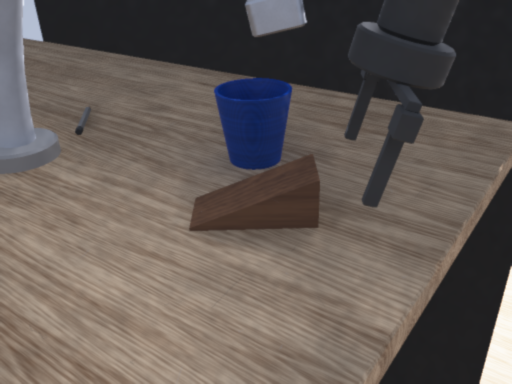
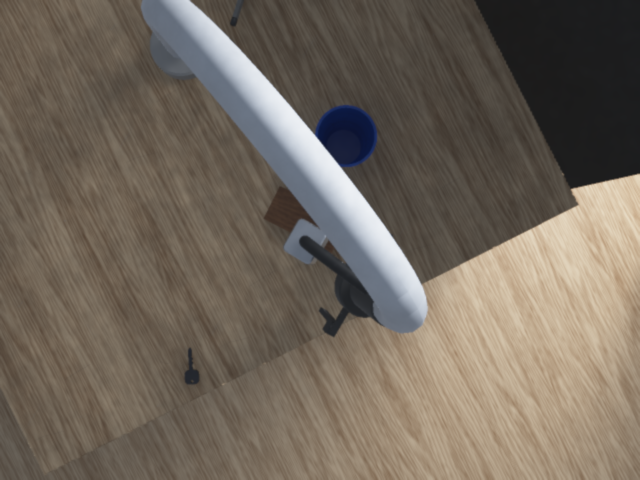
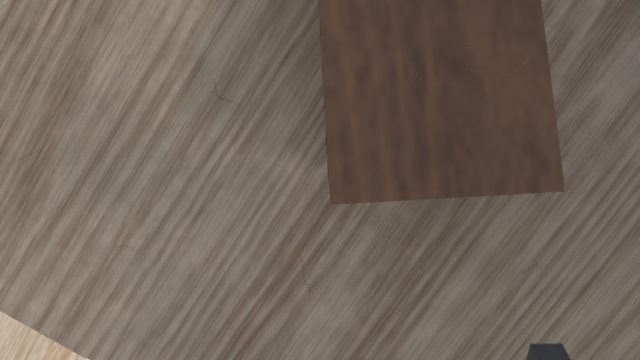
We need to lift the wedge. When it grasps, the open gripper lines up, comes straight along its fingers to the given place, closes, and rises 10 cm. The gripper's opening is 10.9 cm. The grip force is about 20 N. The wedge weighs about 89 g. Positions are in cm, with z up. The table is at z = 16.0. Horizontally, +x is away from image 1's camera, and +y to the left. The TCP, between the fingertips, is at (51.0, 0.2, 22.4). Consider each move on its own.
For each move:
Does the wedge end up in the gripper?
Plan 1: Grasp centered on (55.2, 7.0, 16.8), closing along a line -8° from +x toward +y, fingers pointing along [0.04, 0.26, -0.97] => Yes.
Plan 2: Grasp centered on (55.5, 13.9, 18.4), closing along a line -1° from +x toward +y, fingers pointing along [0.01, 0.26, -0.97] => No.
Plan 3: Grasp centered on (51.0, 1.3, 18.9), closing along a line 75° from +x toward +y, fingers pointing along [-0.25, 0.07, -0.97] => No.
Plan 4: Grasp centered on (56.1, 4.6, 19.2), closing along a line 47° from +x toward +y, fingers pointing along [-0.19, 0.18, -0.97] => No.
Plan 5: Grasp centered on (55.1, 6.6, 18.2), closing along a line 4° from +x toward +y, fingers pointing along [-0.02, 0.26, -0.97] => Yes.
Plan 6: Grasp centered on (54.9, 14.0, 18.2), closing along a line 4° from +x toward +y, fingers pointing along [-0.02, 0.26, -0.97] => No.
